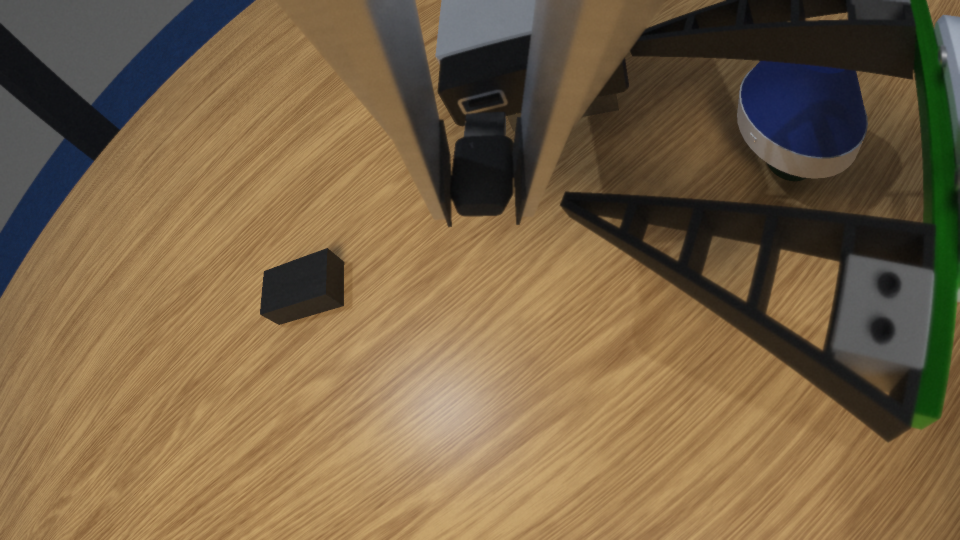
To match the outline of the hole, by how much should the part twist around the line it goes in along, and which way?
Anticlockwise, 13°.

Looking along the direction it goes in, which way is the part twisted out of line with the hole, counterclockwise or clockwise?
It's twisted 13° clockwise out of line.

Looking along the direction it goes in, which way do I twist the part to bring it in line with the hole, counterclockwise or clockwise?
Twist it 13° counterclockwise.

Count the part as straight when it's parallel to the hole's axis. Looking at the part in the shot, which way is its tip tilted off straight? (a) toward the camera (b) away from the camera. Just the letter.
b

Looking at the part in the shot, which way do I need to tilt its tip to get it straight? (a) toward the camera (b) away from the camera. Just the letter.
a

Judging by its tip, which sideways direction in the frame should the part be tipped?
Left

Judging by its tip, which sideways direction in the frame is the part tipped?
Right

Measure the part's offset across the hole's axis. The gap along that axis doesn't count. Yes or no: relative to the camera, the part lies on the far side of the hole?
Yes

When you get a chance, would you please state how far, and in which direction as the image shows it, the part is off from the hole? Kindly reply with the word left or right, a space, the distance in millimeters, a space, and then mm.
right 1.0 mm

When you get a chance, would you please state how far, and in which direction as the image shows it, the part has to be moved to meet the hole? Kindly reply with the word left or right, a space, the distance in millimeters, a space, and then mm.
left 1.0 mm

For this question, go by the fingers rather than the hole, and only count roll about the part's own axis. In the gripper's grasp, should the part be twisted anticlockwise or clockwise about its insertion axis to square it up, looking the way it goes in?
Clockwise
